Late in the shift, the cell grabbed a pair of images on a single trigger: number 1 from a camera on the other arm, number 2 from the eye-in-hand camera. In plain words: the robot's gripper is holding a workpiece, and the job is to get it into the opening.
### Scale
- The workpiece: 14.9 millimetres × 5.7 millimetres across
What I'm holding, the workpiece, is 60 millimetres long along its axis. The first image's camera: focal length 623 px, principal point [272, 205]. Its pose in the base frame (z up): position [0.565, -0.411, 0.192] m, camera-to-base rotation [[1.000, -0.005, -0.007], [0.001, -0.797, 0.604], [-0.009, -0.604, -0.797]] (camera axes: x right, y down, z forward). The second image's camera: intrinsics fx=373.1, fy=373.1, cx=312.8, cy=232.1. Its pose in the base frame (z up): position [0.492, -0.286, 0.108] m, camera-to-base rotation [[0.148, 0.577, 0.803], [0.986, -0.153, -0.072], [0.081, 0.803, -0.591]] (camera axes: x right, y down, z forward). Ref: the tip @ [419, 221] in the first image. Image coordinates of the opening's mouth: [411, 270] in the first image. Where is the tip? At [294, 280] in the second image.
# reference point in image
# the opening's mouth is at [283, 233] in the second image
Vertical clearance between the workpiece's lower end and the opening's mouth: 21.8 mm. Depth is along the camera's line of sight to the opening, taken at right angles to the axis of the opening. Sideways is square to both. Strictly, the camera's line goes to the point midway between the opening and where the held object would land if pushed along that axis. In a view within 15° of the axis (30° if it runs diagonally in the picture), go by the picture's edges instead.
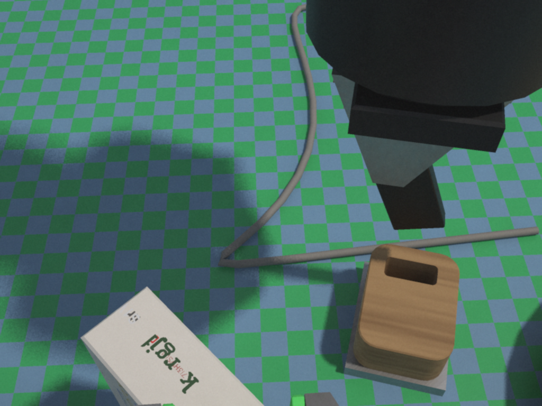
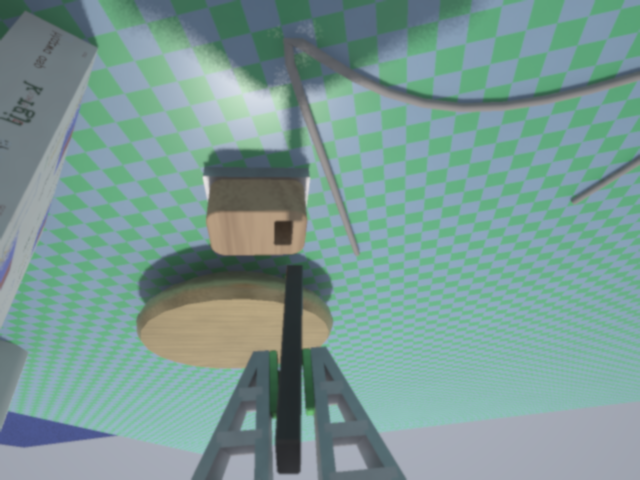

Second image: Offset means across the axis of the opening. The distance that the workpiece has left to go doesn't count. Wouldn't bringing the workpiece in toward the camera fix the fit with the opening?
No
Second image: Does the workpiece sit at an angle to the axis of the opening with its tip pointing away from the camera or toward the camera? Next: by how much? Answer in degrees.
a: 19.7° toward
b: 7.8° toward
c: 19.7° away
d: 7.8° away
c
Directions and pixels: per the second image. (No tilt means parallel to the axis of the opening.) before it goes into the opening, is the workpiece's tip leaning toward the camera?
no
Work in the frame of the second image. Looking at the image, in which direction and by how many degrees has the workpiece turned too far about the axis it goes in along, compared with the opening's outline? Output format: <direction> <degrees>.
counterclockwise 3.3
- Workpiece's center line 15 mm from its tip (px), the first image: [409, 192]
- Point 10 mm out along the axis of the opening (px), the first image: [416, 253]
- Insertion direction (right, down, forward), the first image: [0.01, 0.60, 0.80]
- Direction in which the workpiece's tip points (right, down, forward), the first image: [0.35, 0.56, 0.75]
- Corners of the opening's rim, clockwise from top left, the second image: [274, 220], [293, 220], [291, 245], [273, 245]
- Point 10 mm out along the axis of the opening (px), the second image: [284, 255]
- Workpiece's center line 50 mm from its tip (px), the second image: [289, 416]
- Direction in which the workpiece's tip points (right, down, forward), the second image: [-0.02, -0.56, 0.83]
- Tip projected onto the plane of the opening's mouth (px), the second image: [292, 231]
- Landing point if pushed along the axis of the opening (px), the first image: [407, 261]
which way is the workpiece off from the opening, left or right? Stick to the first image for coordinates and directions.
left
